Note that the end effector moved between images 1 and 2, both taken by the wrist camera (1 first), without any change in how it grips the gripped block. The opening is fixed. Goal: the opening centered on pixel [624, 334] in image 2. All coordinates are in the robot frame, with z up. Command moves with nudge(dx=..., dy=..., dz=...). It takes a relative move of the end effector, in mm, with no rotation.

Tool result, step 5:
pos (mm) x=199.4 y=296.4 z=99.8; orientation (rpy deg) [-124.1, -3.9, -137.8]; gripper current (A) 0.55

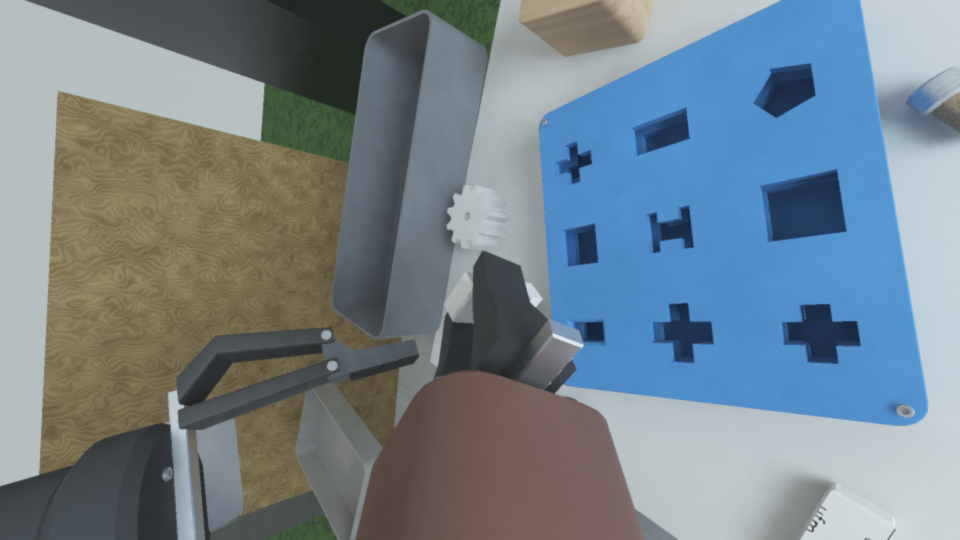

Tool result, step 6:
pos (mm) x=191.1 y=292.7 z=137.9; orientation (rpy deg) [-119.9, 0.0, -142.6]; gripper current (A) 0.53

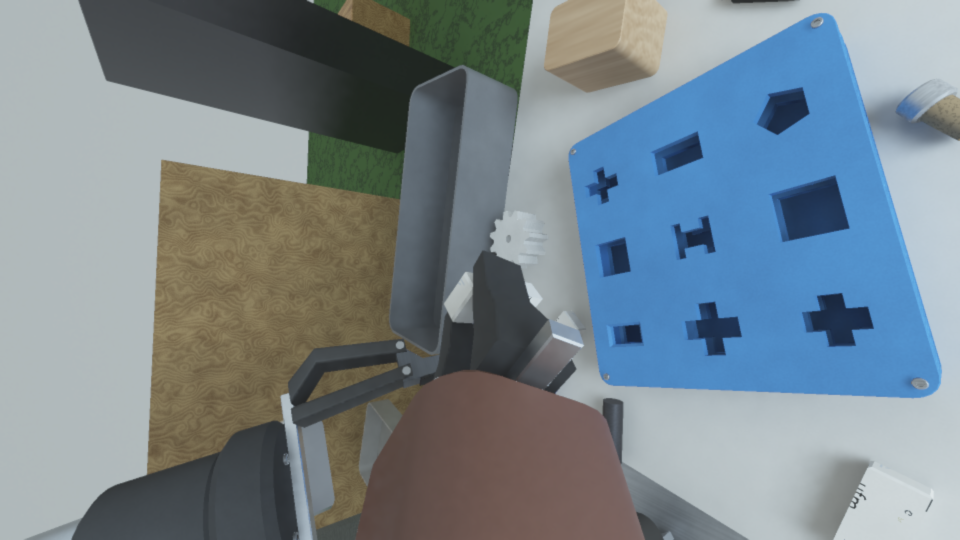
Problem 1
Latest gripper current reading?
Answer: 0.53 A
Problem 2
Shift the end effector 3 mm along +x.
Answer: nudge(dx=3.0, dy=0.0, dz=0.0)
